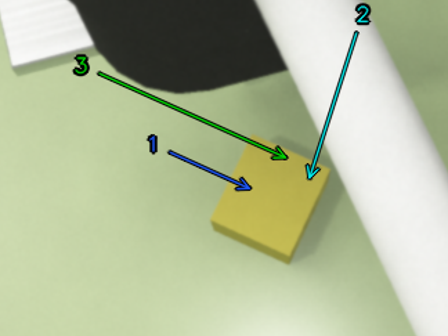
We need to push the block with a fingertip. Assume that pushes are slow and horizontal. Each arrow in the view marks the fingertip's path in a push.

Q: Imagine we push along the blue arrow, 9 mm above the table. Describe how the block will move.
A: It slides along with almost no turn.
